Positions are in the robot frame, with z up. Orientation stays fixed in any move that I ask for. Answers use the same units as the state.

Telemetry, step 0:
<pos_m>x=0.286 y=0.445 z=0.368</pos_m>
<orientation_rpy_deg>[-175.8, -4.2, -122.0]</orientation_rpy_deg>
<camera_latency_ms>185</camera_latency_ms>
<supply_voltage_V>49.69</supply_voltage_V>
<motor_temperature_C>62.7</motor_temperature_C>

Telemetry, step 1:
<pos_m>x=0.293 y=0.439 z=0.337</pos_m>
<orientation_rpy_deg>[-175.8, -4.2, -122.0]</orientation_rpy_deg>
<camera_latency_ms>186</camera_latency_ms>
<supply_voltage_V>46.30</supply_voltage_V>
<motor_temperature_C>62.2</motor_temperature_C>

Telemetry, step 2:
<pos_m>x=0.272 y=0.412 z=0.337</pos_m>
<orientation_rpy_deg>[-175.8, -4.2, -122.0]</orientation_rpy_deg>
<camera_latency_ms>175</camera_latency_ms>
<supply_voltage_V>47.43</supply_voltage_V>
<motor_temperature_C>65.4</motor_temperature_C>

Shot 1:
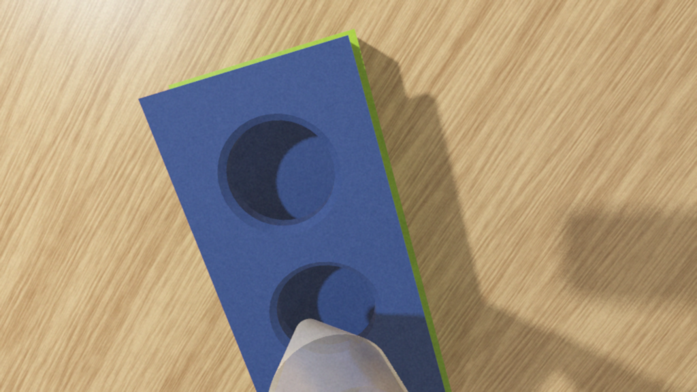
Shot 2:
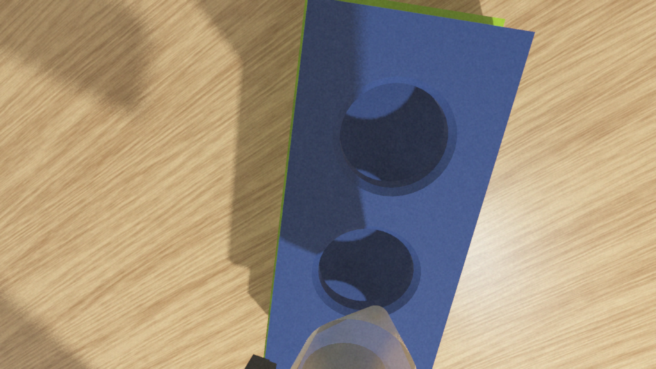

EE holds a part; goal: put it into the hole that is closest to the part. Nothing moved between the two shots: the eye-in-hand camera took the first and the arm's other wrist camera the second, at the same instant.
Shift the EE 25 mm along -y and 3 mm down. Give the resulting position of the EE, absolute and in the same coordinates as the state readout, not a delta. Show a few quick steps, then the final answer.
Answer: Now at x=0.272 y=0.412 z=0.337
Move by x=0.000 y=-0.025 z=-0.003
x: 0.272 + 0.000 = 0.272
y: 0.412 - 0.025 = 0.387
z: 0.337 - 0.003 = 0.334
=> x=0.272 y=0.387 z=0.334
